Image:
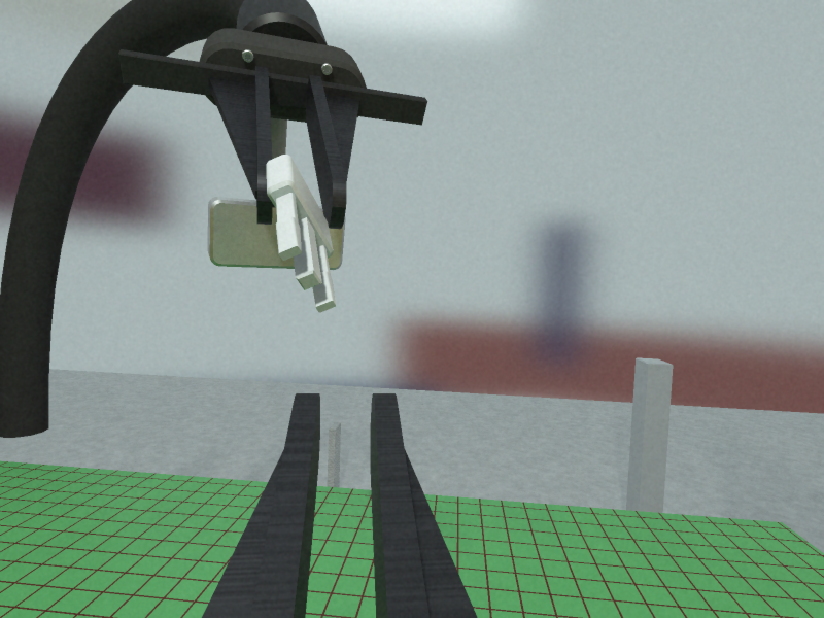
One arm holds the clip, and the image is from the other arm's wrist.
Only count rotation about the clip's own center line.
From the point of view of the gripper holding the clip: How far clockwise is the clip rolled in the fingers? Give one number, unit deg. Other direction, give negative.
31
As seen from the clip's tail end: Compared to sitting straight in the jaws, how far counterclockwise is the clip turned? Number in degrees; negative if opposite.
-31
